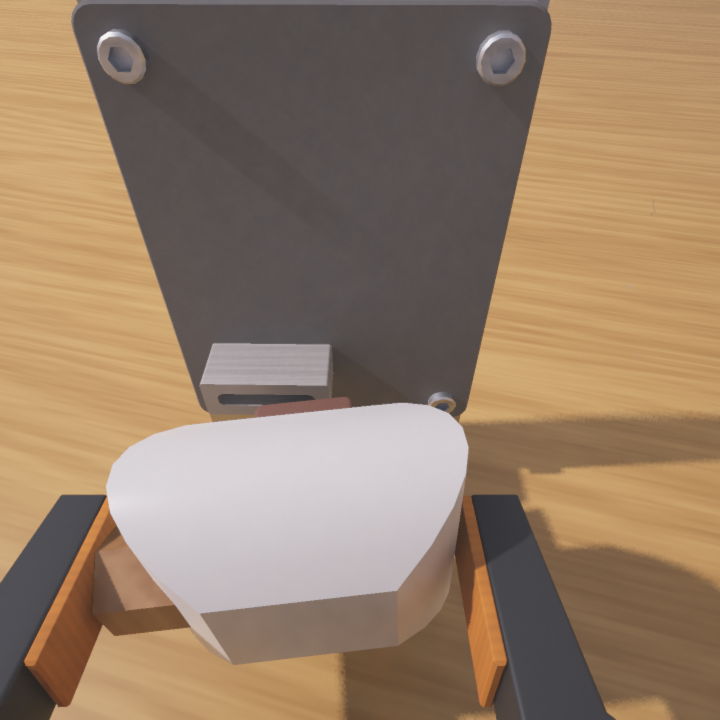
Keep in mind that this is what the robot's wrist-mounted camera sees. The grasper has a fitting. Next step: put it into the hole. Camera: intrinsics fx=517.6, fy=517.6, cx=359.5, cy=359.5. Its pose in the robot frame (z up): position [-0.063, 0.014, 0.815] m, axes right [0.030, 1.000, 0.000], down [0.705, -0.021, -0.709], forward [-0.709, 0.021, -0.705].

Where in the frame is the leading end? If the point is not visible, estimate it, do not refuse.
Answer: (304, 406)
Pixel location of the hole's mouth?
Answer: (266, 400)
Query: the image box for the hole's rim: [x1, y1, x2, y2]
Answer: [217, 394, 315, 406]
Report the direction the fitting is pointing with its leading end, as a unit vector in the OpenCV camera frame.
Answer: [-0.09, -0.67, 0.73]
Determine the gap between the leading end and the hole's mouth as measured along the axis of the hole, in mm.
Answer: 2.2 mm
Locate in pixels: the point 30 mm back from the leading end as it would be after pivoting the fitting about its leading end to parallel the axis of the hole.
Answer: (283, 585)
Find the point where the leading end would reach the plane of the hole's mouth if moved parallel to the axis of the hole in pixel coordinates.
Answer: (305, 396)
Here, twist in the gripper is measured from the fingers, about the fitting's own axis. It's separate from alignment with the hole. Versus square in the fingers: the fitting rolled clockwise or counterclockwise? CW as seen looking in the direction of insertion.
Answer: counterclockwise
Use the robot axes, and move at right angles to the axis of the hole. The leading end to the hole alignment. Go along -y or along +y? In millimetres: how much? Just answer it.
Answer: -y, 6.9 mm
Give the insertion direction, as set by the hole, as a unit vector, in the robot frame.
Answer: [-1.00, 0.05, 0.00]
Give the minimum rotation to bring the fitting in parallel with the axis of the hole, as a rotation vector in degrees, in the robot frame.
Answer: [0, 2, -6]
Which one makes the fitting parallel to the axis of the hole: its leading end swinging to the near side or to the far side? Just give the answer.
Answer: near side
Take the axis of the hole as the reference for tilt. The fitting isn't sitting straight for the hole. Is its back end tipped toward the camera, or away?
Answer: Toward
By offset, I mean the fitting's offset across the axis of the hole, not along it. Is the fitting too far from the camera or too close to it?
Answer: Too close to the camera, by 2.5 mm.
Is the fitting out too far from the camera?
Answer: No
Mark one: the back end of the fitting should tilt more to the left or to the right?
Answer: left
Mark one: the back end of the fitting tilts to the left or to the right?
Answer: right
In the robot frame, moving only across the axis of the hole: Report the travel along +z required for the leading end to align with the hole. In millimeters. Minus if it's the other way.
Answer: -1.2
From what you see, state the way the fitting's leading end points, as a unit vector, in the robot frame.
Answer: [-1.00, -0.06, -0.04]
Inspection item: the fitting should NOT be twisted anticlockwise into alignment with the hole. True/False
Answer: True
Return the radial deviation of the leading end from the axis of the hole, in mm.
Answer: 7.0 mm
